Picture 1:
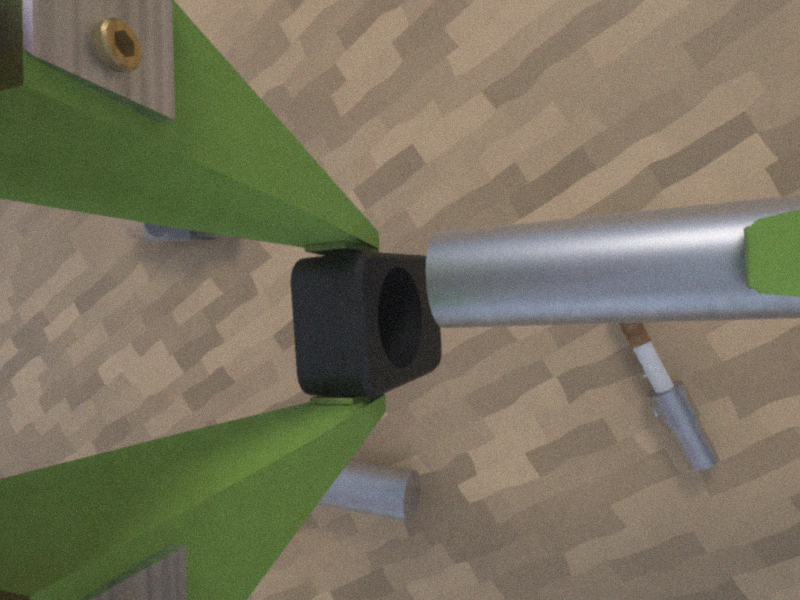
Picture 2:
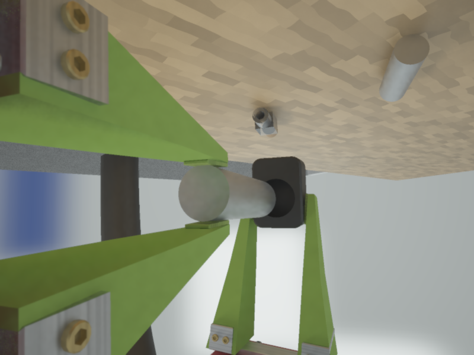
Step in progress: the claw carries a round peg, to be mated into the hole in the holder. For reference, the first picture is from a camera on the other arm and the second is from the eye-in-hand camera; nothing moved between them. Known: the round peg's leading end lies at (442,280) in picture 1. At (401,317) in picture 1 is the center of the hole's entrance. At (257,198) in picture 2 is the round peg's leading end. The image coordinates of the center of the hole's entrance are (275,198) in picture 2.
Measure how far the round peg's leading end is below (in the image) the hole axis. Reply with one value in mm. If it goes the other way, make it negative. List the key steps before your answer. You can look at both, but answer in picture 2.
Tip at (257,198), hole at (275,198)
Gap along the axis ≈ 12.7 mm
Pushed straight in, it lands at (262,198)
Its miss has a component of 0.6 px toward the bottom of the picture
Scale that way ≈ 1.38 px/mm
Offset = 0.6 / 1.38 = 0.4 mm
So: 0.4

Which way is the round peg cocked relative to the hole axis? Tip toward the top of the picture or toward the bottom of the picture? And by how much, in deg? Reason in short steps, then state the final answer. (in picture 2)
Tip at (257,198)
50 mm back along its center line: (230,195)
If it were straight, that would be at (230,200)
The difference has a component of 4.3 px toward the top of the picture
At about 1.84 px/mm, that's 4.3 / 1.84 = 2.3 mm
Its back end leans asin(2.3 / 50) = 3° that way, so its tip points toward the bottom of the picture
So: 3° down

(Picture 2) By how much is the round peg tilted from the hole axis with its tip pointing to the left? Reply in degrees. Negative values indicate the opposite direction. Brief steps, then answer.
Tip at (257,198)
50 mm back along its center line: (230,195)
If it were straight, that would be at (230,200)
The difference has a component of 0.1 px to the right
At about 1.71 px/mm, that's 0.1 / 1.71 = 0.1 mm
Its back end leans asin(0.1 / 50) = 0° that way
So: 0

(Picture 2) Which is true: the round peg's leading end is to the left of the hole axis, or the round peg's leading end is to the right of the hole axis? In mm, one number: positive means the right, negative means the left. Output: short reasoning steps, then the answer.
Tip at (257,198), hole at (275,198)
Gap along the axis ≈ 12.7 mm
Pushed straight in, it lands at (262,198)
Its miss has a component of 12.7 px to the left
Scale that way ≈ 1.34 px/mm
Offset = 12.7 / 1.34 = 9.5 mm
So: -9.5

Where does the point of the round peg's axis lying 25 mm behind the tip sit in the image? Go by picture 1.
(539,273)

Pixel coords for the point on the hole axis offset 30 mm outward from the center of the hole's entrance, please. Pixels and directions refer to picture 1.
(509,313)

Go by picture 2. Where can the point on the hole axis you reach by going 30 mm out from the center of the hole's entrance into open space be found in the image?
(264,198)

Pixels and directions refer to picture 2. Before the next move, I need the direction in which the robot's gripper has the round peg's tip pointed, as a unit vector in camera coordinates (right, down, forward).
[0.35, 0.10, 0.93]

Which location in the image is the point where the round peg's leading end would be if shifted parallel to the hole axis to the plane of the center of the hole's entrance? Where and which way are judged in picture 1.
(399,282)
